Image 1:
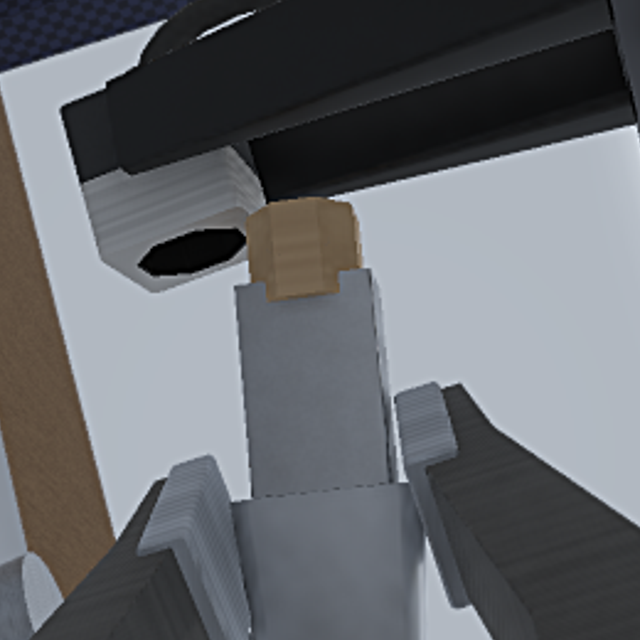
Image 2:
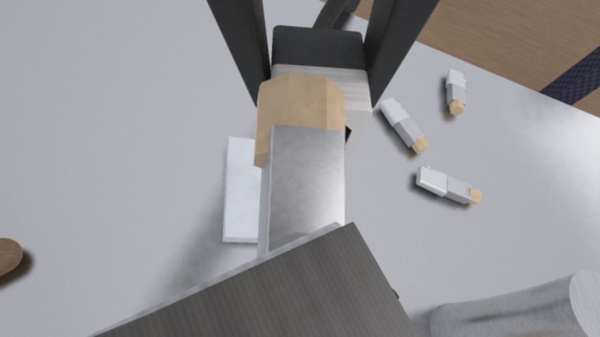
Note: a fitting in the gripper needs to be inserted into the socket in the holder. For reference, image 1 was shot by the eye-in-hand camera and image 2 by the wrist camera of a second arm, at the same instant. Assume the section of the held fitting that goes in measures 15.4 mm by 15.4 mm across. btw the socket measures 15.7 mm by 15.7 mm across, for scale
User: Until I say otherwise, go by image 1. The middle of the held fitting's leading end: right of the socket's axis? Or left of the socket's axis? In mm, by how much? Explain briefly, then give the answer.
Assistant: Tip at (302, 216), socket at (193, 253)
Gap along the axis ≈ 2.7 mm
Pushed straight in, it lands at (296, 199)
Its miss has a component of 114.0 px right
Scale that way ≈ 6.82 px/mm
Offset = 114.0 / 6.82 = 16.7 mm
So: 16.7 mm right

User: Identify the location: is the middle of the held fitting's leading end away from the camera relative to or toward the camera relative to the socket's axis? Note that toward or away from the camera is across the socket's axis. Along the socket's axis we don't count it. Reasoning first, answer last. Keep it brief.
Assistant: Image 1: tip at (302, 216), socket at (193, 253)
Image 2: tip at (299, 95), socket at (315, 136)
Let g be the gap along the axis, d the offset away from image 1's camera, and s the offset to the right in image 1
s ≈ 16.7 mm
In image 1 it looks -1.0 mm out along the axis: 0.94 g + 0.35 d - 0.02 s = -1.0
In image 2 it looks -2.6 mm across the axis (right is positive): 0.93 d + 0.36 s = -2.6
Solving: g = 2.7 mm, d = -9.3 mm
So: Toward

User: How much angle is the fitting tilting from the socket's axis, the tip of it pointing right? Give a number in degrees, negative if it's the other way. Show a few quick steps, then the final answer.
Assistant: Tip at (302, 216)
50 mm back along its center line: (334, 566)
If it were straight, that would be at (404, 552)
The difference has a component of 71.3 px left
At about 7.31 px/mm, that's 71.3 / 7.31 = 9.8 mm
Its rear end leans asin(9.8 / 50) = 11° that way, so its tip points right
So: 11

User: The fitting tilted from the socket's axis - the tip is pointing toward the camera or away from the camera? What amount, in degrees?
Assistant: 2° toward
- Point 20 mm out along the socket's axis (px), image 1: (229, 377)
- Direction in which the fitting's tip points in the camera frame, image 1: [-0.09, -0.99, 0.13]
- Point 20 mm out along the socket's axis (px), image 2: (318, 216)
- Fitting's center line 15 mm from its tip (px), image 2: (297, 172)
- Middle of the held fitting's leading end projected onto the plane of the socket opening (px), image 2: (299, 83)

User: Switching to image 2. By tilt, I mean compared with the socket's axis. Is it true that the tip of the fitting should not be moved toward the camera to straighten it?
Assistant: Yes

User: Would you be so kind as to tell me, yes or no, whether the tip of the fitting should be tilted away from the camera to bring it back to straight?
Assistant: Yes
